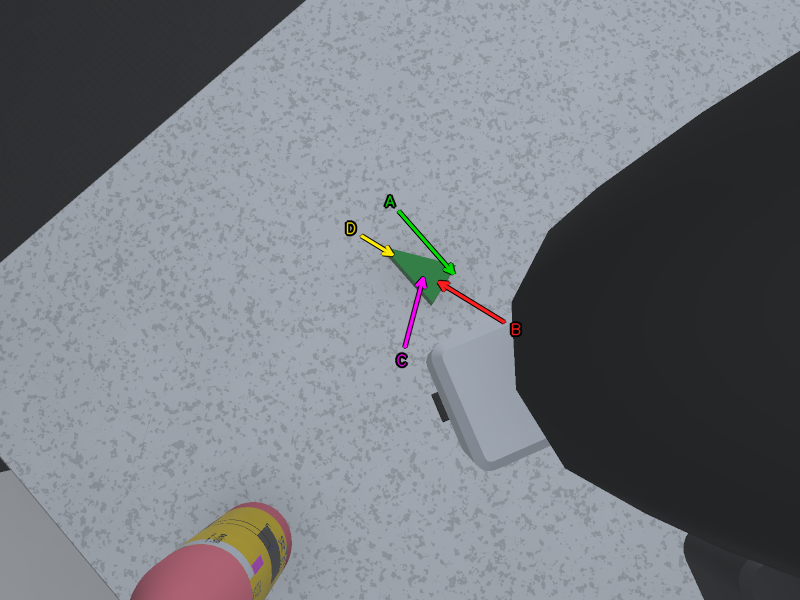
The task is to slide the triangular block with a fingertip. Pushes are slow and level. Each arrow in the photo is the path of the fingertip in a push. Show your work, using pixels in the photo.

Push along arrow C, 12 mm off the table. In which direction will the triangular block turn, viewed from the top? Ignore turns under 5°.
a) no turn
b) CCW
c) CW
Center of mass: (423, 273)
Path: (405, 346) to (422, 278)
Looking along the push, its line passes 1 mm right of the center of mass.
The fingertip meets that side 35° from head-on, so it slides along it, and the force ends up right of the center of mass.
That turns it counterclockwise.
Answer: b
